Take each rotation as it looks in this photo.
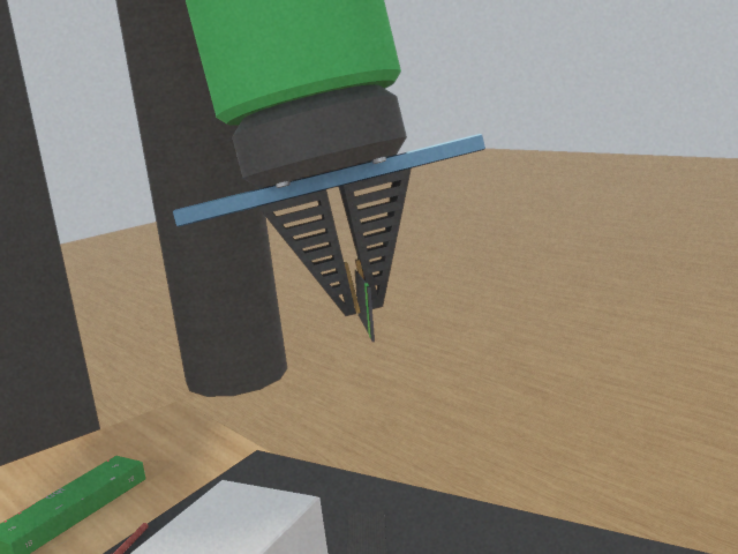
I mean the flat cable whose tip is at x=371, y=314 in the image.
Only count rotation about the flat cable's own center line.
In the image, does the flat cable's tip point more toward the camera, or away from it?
toward
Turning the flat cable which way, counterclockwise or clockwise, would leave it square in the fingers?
counterclockwise
